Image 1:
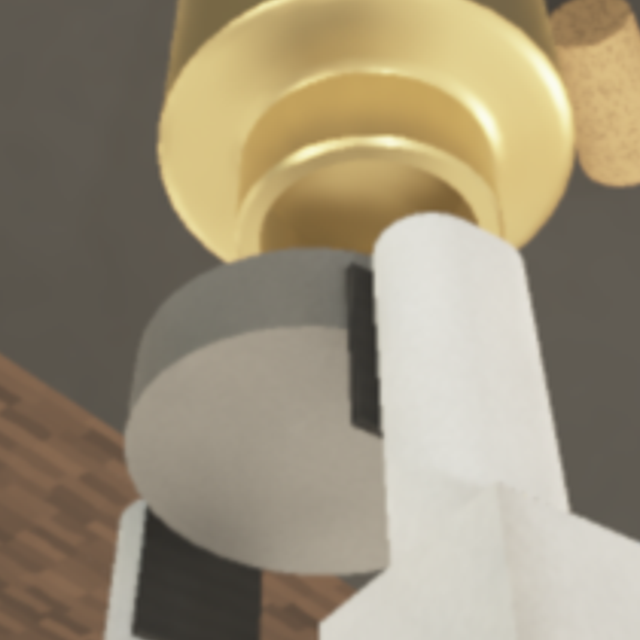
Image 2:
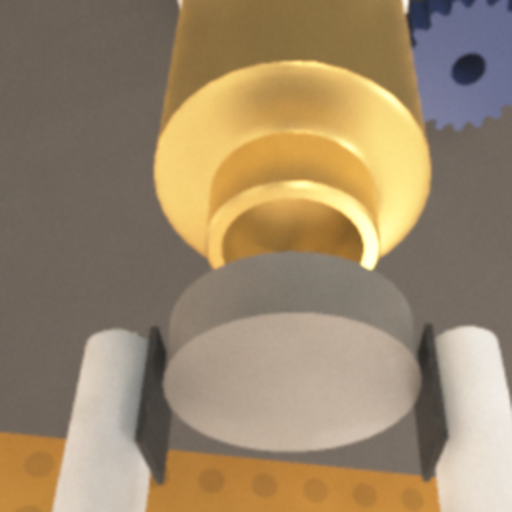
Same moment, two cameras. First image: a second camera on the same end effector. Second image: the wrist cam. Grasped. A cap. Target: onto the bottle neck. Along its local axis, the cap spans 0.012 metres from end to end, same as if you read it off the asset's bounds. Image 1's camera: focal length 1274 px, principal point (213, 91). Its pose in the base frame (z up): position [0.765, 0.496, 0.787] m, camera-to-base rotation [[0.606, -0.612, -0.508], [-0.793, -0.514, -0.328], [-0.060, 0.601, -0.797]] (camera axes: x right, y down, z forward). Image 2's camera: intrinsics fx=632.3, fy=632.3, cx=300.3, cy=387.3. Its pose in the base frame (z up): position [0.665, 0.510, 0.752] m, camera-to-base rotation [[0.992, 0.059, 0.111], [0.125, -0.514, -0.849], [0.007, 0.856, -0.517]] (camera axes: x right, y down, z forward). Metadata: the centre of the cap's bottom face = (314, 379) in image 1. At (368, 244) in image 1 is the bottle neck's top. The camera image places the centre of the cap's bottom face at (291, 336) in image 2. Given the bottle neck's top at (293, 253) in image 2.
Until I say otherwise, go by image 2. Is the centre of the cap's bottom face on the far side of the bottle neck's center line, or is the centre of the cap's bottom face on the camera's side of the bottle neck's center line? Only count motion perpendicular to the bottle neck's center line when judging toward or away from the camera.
Camera's side
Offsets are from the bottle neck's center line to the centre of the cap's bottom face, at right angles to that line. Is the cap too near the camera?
Yes
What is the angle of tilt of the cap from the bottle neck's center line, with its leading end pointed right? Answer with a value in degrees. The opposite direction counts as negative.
-1
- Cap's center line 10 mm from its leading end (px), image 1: (314, 448)
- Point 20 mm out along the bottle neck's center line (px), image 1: (374, 356)
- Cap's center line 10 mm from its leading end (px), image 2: (292, 384)
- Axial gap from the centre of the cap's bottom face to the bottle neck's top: 2.8 cm
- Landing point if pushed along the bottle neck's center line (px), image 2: (291, 222)
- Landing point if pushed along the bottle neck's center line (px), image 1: (314, 218)
